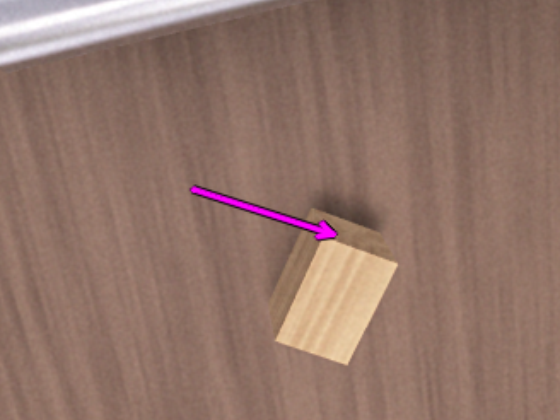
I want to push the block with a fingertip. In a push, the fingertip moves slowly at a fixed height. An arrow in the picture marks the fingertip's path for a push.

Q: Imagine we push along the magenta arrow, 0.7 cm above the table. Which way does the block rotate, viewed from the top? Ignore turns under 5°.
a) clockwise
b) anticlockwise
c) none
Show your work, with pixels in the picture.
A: The push goes from (193, 189) to (333, 234).
In the picture, it goes mostly right.
The center of mass is at (329, 285). Projected to the push's height, it's at (326, 277).
The push's line passes above the center of mass.
Pushing right, above the center of mass, turns it clockwise.
Answer: a
